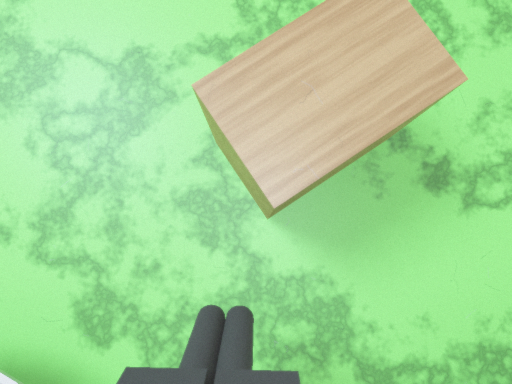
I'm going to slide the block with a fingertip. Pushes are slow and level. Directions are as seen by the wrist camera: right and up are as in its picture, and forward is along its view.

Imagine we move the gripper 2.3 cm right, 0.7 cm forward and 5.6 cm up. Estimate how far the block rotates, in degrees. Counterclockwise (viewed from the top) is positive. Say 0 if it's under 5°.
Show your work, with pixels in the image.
The push goes from (225, 336) to (291, 174).
In the image, it goes mostly up.
The center of mass is at (312, 118). Projected to the push's height, it's at (321, 98).
The push's line passes through the center of mass.
Pushing up, through the center of mass, slides it with almost no turn.
Answer: 0
